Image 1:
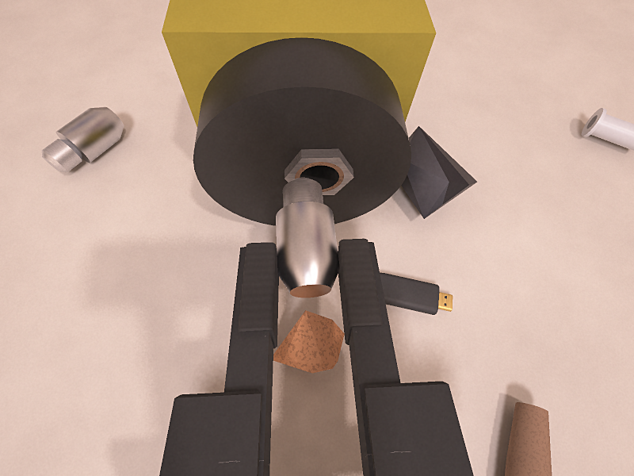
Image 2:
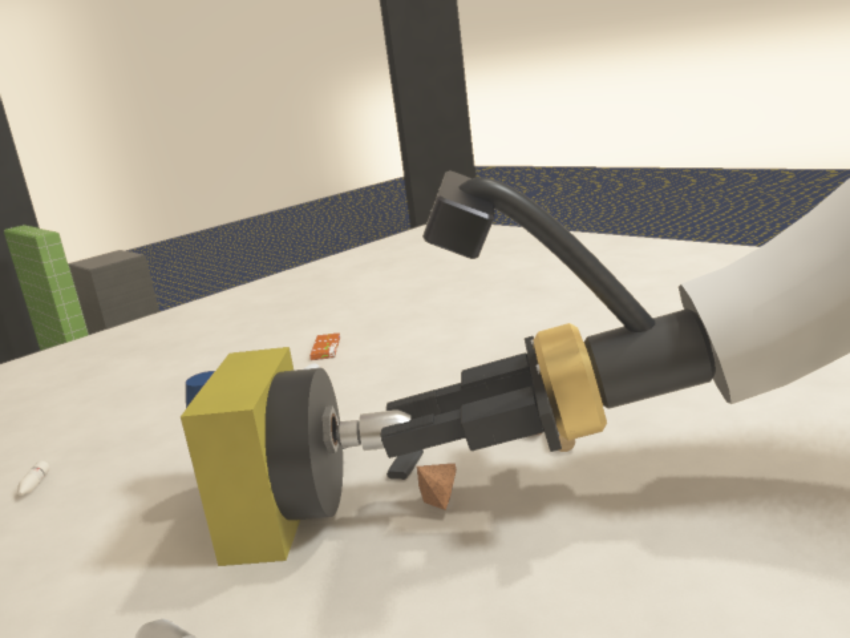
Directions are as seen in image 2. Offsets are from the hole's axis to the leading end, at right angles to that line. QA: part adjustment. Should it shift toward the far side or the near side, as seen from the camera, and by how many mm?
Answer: Far side, 6 mm
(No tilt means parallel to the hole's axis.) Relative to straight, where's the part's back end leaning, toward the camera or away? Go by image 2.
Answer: It's leaning away from the camera.
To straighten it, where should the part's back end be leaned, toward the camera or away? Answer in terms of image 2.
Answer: It should be leaned toward the camera.
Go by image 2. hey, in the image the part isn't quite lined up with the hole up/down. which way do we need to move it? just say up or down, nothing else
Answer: up
